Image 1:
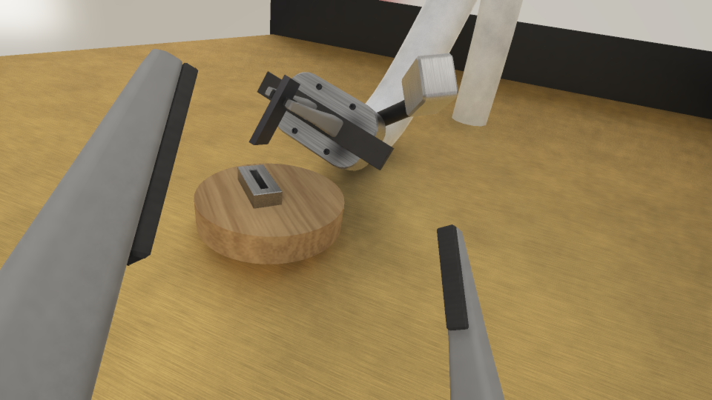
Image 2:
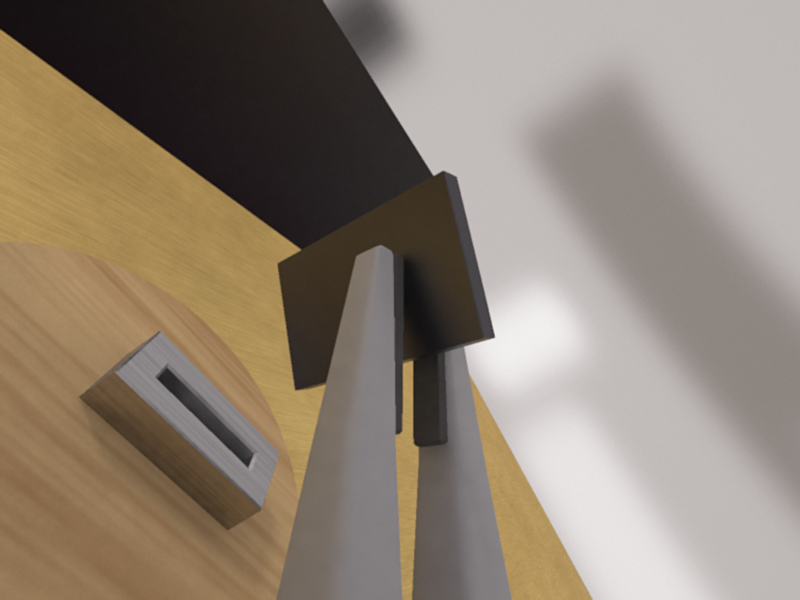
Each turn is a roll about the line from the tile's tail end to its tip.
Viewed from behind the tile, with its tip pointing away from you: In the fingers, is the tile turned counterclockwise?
Yes

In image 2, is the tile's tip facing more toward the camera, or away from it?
Away

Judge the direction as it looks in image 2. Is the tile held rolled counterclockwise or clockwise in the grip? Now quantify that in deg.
17 degrees counterclockwise

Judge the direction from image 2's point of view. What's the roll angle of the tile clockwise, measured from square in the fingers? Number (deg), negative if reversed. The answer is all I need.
-17
